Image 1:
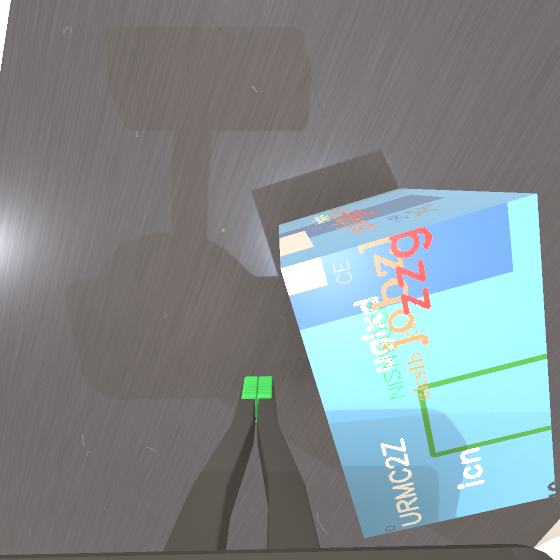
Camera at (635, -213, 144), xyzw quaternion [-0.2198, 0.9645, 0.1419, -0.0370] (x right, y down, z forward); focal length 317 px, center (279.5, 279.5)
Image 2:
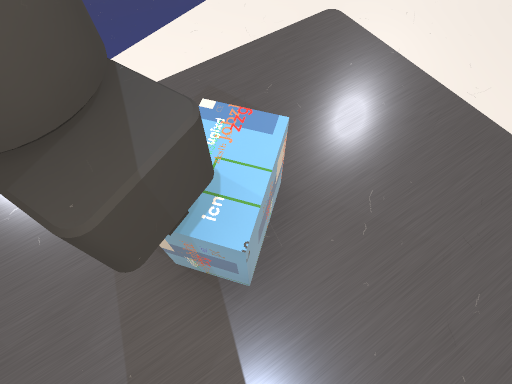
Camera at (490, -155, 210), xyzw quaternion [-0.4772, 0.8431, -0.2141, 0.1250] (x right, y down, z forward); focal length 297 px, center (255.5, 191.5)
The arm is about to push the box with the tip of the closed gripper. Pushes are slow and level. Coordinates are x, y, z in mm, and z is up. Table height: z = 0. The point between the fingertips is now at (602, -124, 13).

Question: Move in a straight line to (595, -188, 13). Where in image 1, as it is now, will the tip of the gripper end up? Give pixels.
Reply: (335, 280)

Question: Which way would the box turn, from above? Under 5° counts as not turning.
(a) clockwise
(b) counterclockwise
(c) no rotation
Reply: a

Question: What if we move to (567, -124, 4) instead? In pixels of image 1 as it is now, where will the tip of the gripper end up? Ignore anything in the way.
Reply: (321, 403)

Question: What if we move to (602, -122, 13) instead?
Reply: (257, 391)

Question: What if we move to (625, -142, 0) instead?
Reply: (234, 328)
